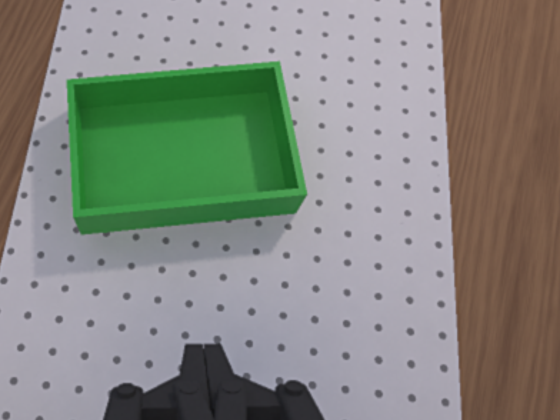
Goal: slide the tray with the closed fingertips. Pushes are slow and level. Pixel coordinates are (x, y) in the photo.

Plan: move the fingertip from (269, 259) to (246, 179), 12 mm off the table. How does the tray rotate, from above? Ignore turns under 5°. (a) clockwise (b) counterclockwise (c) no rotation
b
